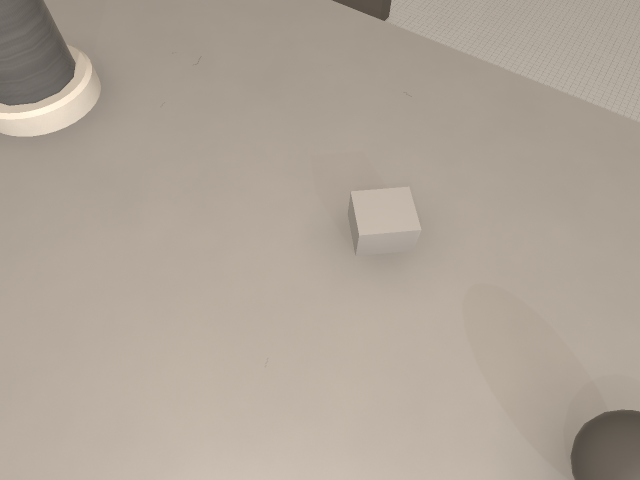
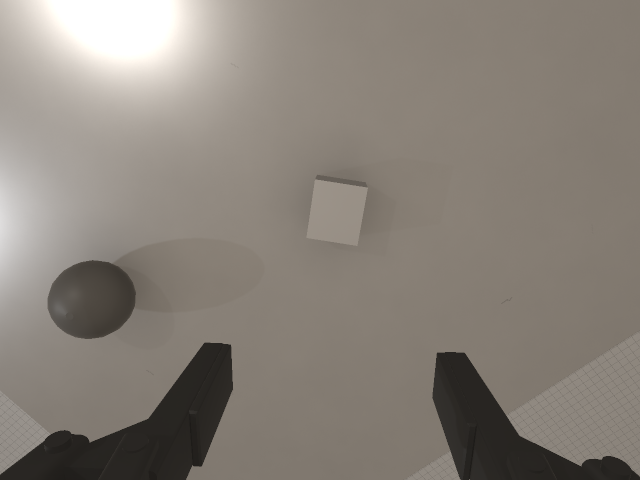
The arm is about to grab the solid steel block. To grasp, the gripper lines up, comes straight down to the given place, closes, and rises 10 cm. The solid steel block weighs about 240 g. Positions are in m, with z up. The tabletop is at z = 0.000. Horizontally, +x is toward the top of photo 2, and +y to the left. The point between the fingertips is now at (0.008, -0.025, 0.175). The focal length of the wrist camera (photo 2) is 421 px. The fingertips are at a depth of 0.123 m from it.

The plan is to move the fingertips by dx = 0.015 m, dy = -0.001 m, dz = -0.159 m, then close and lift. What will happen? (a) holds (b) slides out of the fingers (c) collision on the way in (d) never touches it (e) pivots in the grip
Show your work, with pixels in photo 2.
Open fingertips: (292, 210) and (383, 213)
Their height above the table: 0.016 m
Way in: clear.
The fingers overlap it by 0.009 m from their tips.
Width at the pads: 0.034 m
Once gripped, the pads press on it about 5° from head-on.
Weight: about 240 g
Center of mass: (336, 209), 0.001 m horizontally from the middle of where it's gripped
The pads can hold that.
Answer: a
